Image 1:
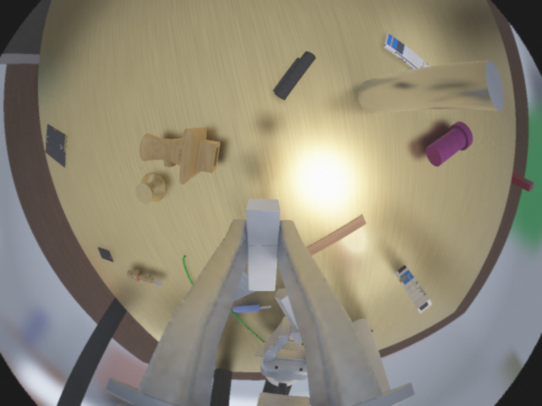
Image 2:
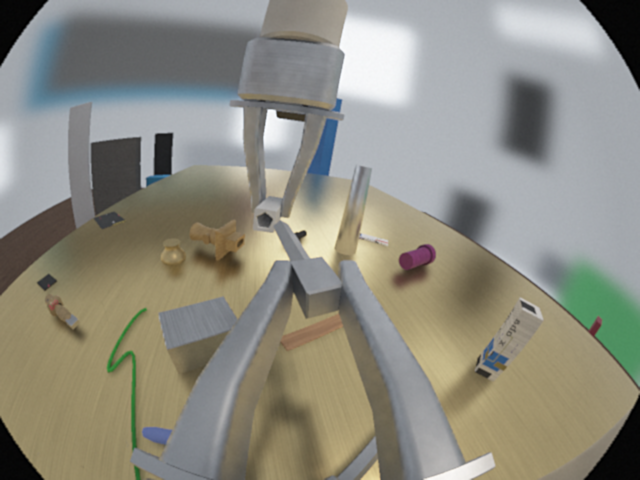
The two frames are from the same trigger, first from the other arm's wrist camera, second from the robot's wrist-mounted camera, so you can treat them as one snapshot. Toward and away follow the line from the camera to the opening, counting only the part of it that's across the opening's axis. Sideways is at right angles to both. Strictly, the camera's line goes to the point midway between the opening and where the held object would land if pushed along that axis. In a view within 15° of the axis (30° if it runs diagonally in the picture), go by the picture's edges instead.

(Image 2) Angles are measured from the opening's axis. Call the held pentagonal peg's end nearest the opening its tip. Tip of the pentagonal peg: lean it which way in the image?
Right
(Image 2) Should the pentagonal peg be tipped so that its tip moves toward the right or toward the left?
Its tip should move toward the right.
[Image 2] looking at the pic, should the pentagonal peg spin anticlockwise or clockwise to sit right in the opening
clockwise
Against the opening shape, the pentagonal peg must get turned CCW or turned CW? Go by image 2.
CW
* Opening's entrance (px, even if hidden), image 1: [261, 281]
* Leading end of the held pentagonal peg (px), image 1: [281, 293]
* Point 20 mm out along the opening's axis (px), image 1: [261, 299]
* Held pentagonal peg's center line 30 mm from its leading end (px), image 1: [291, 312]
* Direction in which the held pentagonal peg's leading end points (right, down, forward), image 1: [-0.34, -0.85, -0.40]
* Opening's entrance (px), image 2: [264, 220]
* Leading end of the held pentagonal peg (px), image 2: [280, 227]
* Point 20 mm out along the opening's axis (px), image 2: [259, 228]
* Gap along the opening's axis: 12.3 mm
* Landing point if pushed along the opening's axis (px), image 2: [282, 222]
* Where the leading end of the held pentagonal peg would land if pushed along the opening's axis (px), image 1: [283, 282]
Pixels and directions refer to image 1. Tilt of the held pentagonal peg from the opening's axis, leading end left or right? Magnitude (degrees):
Left, 21°
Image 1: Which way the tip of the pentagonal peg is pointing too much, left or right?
It points too much to the left.
